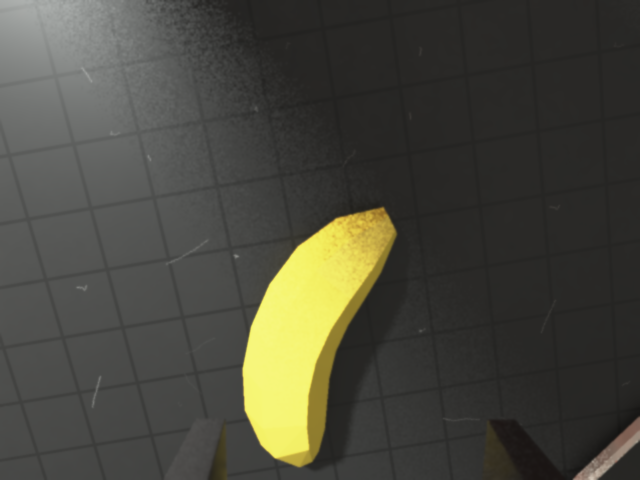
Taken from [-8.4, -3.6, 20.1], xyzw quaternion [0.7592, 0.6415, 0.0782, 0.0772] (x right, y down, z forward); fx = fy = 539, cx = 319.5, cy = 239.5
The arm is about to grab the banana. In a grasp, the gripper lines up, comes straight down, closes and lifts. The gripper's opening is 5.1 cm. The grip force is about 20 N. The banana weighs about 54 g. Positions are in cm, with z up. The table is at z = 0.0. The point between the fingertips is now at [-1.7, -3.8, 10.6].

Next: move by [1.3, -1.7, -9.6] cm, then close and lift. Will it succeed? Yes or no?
Yes

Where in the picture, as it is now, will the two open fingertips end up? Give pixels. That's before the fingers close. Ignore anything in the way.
[226, 344] and [361, 345]

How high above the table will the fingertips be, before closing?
1.1 cm

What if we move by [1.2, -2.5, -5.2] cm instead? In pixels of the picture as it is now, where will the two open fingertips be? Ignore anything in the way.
[179, 403] and [350, 404]
